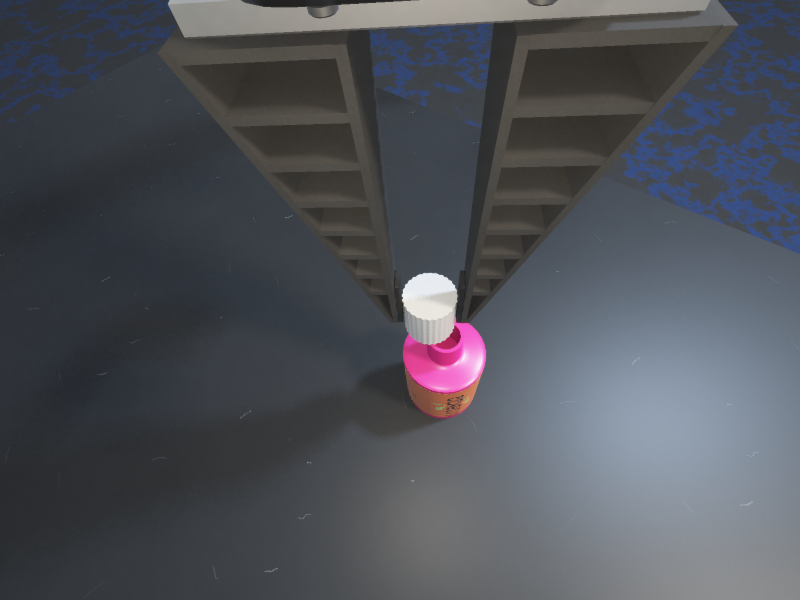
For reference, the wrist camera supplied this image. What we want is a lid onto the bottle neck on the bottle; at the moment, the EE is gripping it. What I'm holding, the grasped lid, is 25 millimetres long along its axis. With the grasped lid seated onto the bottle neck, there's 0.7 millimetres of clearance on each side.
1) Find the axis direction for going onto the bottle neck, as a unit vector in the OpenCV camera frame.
[0.07, 0.51, 0.86]
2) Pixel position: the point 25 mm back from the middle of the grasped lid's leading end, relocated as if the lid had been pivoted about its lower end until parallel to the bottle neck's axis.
(429,295)
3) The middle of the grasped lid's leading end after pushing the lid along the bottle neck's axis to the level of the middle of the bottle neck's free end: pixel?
(429,331)
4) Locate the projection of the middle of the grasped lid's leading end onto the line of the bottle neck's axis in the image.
(446,325)
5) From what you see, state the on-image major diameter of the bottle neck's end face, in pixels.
37 px
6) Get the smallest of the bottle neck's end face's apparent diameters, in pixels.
33 px
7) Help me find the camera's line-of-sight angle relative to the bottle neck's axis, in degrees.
26°
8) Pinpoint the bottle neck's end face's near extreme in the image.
(444,352)
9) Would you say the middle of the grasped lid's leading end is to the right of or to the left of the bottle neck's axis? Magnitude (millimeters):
left, 8 mm
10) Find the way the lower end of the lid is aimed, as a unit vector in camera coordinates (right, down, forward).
[0.07, 0.51, 0.86]
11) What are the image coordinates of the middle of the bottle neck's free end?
(445,335)
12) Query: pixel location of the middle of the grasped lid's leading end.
(429,322)
